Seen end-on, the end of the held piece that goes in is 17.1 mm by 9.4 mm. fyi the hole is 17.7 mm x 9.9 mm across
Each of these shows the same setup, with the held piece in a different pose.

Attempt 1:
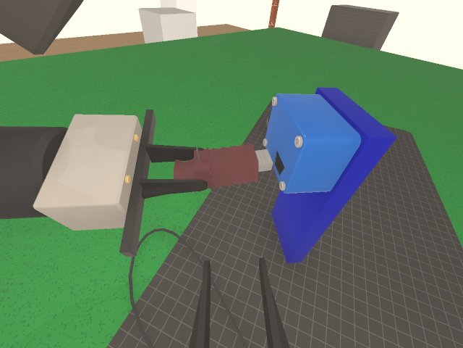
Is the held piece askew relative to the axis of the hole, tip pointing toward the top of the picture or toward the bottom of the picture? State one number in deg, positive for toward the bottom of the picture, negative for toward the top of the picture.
-6
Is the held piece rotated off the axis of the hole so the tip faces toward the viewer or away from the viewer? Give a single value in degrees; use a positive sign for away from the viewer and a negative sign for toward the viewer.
-5

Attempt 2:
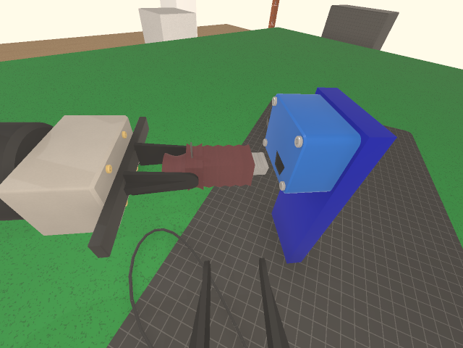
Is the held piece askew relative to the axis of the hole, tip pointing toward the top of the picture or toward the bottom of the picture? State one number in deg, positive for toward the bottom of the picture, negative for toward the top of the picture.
0
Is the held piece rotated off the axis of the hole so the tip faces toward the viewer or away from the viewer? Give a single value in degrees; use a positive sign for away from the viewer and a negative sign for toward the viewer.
0

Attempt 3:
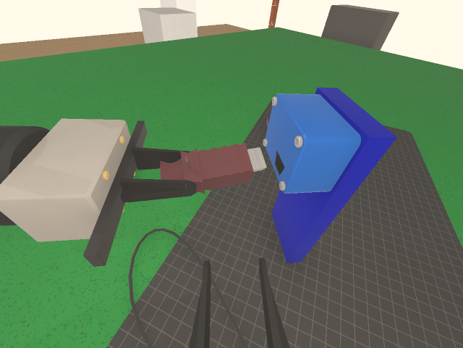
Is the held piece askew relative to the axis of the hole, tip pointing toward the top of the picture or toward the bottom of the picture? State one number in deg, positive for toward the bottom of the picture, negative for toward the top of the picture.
-9

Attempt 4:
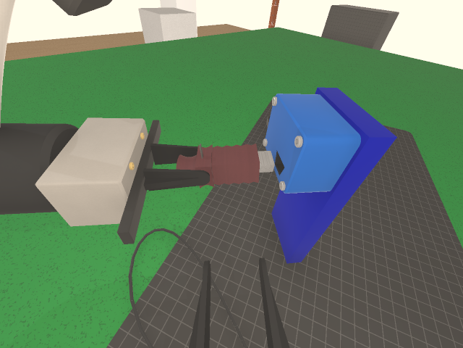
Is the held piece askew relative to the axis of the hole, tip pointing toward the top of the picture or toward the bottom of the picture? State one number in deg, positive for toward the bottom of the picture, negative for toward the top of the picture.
-2
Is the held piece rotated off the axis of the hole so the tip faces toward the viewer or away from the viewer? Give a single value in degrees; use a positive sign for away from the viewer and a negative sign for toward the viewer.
-8

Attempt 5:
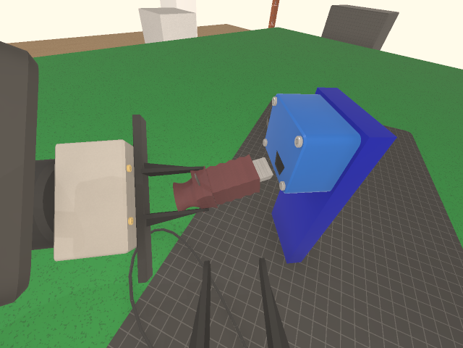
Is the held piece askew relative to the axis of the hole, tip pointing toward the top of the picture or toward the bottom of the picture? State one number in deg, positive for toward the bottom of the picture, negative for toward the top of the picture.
-15
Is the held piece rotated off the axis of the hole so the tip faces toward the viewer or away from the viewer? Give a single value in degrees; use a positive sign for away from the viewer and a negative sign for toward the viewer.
-3
